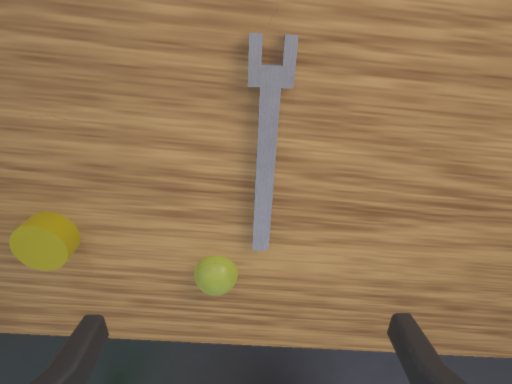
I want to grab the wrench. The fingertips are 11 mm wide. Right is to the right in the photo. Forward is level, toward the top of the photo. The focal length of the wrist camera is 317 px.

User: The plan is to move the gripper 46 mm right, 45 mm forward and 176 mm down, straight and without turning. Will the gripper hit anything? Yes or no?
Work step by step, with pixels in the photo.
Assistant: Path of the gripper's tip: (249, 325) to (308, 92)
Height above the table: 160 mm to -15 mm
After 172 mm, a finger hits the table at (380, 94).
Answer: Yes

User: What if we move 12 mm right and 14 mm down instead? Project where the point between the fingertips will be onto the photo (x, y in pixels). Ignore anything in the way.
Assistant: (281, 293)

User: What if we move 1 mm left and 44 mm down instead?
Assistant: (247, 245)
